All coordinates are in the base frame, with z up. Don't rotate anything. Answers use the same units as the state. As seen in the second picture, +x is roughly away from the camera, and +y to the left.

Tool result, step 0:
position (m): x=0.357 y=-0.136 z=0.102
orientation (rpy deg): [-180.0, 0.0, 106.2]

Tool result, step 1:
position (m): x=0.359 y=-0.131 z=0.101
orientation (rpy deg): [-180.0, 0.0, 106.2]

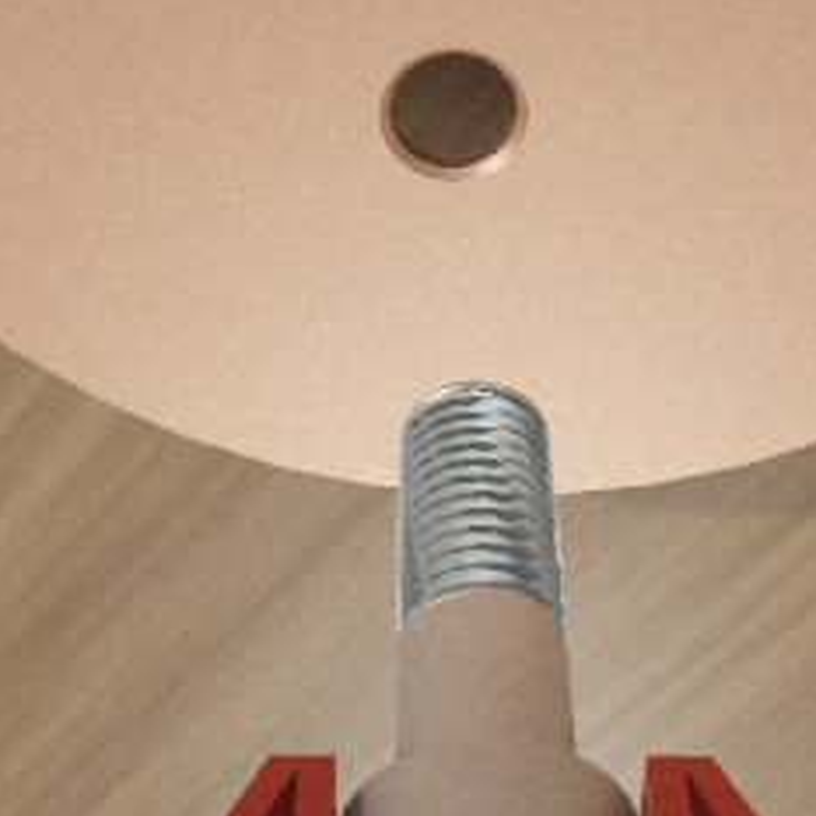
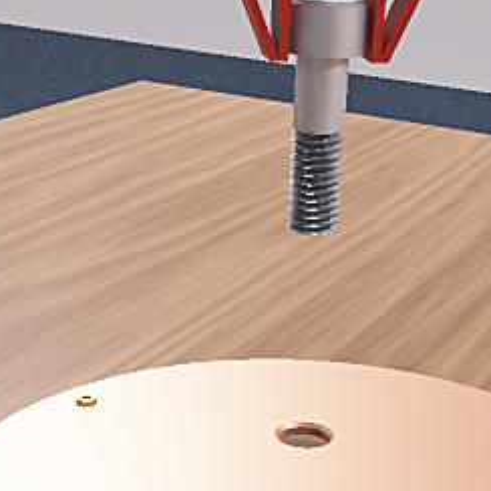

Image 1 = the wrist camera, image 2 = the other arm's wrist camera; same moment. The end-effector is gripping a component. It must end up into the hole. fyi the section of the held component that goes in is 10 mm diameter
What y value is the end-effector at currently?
-0.131 m

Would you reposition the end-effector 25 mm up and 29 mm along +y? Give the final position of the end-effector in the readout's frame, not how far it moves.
x=0.359 y=-0.102 z=0.126
